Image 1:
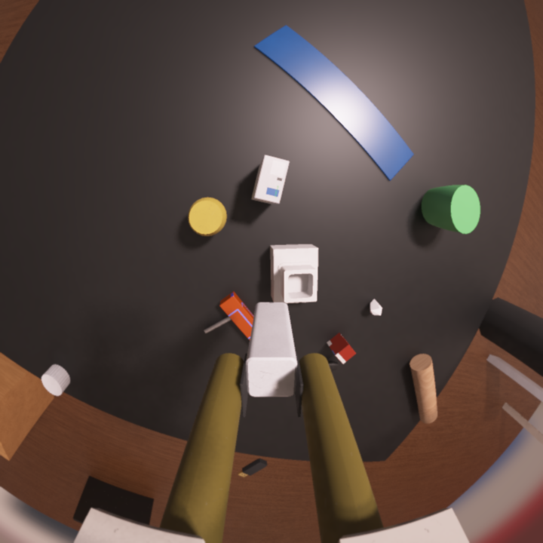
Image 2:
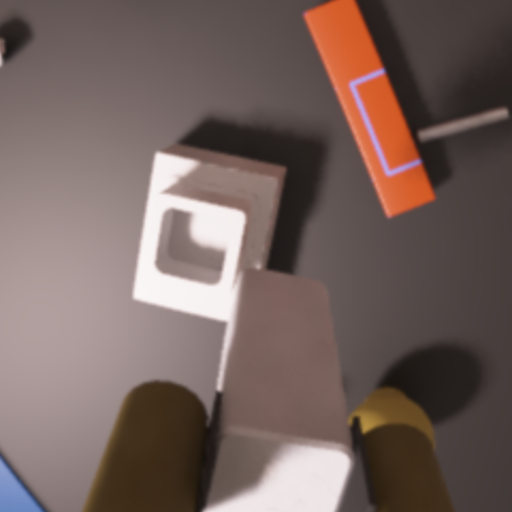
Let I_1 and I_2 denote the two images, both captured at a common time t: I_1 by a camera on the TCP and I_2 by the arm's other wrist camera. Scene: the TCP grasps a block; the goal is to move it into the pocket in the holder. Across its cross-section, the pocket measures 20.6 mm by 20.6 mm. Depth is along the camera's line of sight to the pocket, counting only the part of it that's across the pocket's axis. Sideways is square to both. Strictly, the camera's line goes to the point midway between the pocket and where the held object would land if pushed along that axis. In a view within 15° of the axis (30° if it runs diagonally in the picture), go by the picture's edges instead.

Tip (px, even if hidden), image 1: (271, 317)
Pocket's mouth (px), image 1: (300, 286)
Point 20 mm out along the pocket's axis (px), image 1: (307, 294)
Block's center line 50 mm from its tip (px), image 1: (271, 359)
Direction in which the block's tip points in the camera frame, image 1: [0.00, -0.22, 0.98]
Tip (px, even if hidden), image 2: (275, 313)
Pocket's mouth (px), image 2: (191, 247)
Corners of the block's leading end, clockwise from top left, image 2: (243, 267), (324, 284), (306, 356), (228, 340)
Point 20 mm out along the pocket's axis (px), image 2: (174, 266)
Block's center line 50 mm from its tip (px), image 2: (275, 437)
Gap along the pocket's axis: 46 mm
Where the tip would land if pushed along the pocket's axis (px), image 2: (294, 257)
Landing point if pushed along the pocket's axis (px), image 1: (264, 292)
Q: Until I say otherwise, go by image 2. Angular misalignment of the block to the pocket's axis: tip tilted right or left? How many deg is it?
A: Left, 7°
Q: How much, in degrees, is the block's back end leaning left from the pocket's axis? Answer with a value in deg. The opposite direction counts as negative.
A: -7
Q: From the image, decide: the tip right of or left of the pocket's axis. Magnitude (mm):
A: Right, 26 mm
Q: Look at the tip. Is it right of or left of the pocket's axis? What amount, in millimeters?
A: Right, 26 mm
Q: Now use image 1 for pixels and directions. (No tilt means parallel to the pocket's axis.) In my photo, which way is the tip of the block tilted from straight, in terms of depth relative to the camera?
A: Away from the camera
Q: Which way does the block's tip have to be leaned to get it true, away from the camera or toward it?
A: Toward
